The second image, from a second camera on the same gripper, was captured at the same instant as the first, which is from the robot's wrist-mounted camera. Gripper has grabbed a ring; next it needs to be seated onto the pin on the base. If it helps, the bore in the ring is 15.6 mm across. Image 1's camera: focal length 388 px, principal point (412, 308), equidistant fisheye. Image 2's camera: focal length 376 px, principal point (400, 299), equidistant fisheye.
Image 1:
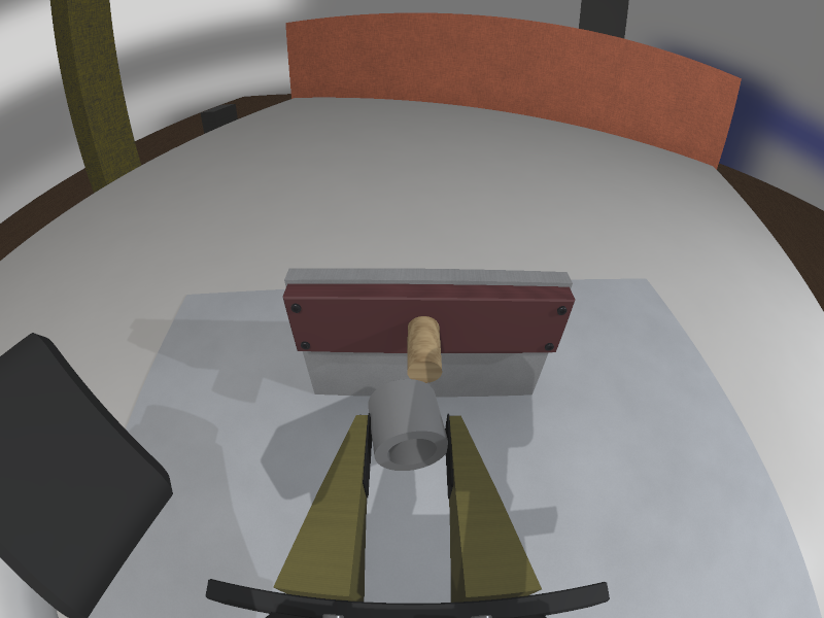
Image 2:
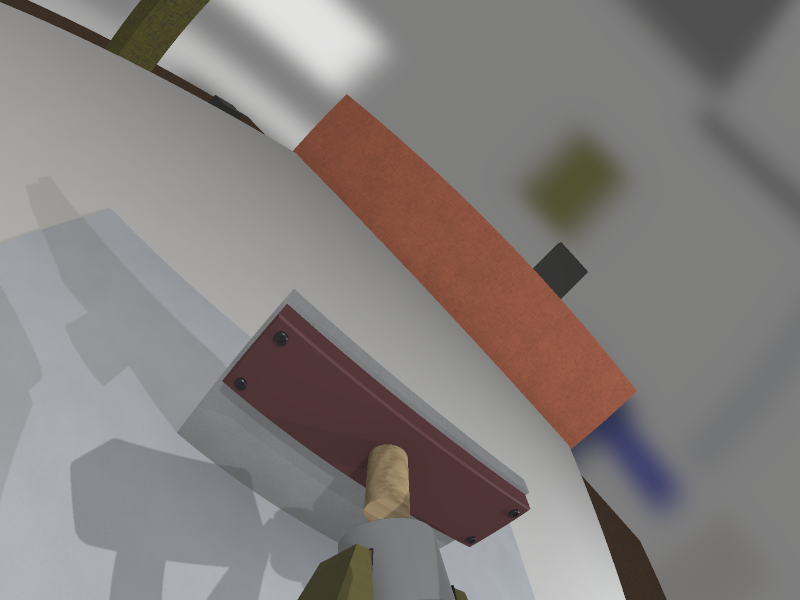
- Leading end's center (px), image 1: (401, 401)
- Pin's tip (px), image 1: (424, 372)
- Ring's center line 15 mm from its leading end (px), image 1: (408, 436)
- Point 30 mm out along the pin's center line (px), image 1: (426, 437)
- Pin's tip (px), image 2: (386, 513)
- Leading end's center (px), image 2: (386, 543)
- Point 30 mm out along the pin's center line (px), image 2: (385, 597)
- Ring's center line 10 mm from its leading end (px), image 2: (393, 578)
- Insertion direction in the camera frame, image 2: [-0.01, -0.30, 0.95]
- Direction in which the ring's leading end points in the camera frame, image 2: [-0.18, -0.36, 0.91]
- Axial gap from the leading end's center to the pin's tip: 21.0 mm
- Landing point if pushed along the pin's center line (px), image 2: (387, 485)
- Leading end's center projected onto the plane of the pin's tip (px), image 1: (402, 356)
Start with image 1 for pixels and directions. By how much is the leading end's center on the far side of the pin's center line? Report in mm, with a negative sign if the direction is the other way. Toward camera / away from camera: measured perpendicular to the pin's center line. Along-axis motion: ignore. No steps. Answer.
-9.8
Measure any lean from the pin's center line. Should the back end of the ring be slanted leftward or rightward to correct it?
It should be slanted leftward.
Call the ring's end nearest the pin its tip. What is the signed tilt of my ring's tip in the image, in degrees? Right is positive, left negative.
-10°
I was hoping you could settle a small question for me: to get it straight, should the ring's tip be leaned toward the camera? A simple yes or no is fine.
Yes
